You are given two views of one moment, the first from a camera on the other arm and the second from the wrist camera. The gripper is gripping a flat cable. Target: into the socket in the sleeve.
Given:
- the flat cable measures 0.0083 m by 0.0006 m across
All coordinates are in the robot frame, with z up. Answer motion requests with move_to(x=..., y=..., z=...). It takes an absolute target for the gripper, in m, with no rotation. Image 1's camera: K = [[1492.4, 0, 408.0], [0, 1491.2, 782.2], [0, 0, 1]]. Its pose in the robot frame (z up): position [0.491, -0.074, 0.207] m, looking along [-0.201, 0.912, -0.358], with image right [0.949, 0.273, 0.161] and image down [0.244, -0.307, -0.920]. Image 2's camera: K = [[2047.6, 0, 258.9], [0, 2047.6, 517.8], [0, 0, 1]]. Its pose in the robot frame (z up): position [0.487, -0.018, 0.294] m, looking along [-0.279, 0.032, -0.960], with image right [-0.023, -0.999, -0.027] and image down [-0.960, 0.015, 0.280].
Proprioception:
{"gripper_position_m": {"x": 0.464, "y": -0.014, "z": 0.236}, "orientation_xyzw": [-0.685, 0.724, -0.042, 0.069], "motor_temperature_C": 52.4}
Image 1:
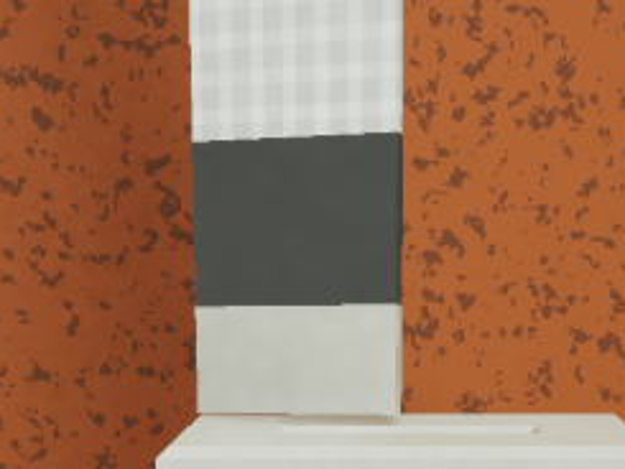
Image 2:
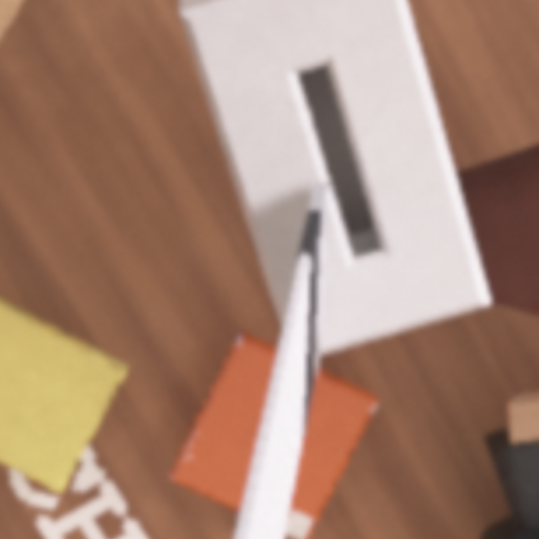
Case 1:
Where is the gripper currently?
{"x": 0.464, "y": -0.014, "z": 0.236}

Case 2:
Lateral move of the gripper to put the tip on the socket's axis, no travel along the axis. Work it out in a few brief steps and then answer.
Now at {"x": 0.464, "y": -0.014, "z": 0.236}
Move by {"x": 0.005, "y": -0.001, "z": 0.001}
x: 0.464 + 0.005 = 0.469
y: -0.014 - 0.001 = -0.015
z: 0.236 + 0.001 = 0.237
=> move_to(x=0.469, y=-0.015, z=0.237)
